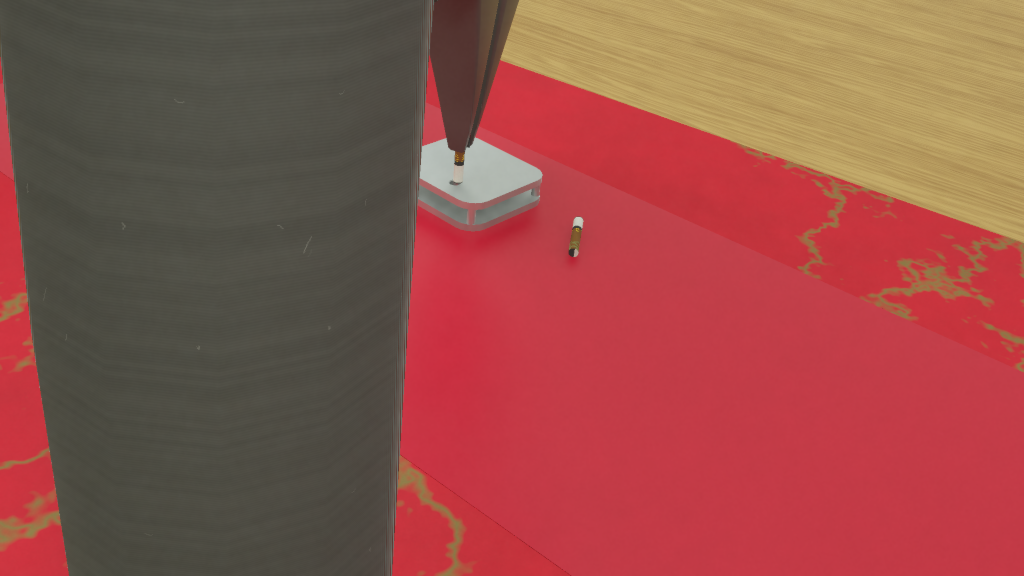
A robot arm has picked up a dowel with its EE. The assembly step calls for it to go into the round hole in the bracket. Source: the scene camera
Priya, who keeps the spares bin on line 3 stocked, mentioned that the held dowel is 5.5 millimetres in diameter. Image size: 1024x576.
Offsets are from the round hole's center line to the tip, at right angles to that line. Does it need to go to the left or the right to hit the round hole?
left
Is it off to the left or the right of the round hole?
right
